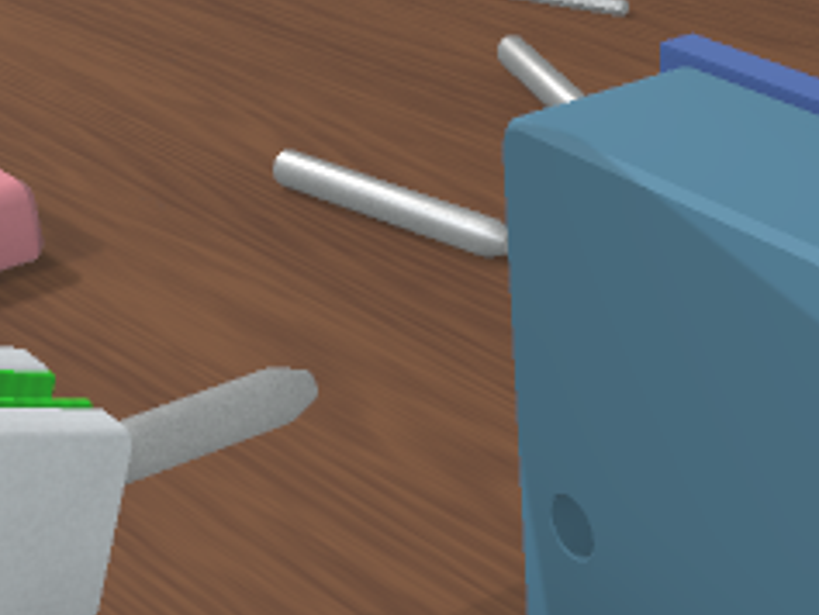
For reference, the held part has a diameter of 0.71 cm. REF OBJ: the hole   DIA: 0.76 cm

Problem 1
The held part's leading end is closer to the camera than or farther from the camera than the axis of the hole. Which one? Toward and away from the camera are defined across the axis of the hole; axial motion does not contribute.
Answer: Farther
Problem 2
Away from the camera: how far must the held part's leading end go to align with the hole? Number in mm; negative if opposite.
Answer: -34.1
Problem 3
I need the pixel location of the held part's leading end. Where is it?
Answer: (309, 384)
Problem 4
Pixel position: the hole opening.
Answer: (570, 527)
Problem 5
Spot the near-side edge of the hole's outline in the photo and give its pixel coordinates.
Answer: (587, 522)
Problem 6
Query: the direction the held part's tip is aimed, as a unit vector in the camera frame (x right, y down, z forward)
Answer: [0.78, -0.36, 0.51]
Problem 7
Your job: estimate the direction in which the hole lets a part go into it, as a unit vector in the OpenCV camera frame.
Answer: [0.78, -0.36, 0.51]
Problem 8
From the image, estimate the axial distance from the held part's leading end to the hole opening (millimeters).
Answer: 6.7 mm
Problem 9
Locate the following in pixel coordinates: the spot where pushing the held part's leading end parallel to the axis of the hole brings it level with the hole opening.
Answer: (356, 367)
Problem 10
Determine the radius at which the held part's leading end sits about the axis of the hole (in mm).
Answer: 43.3 mm
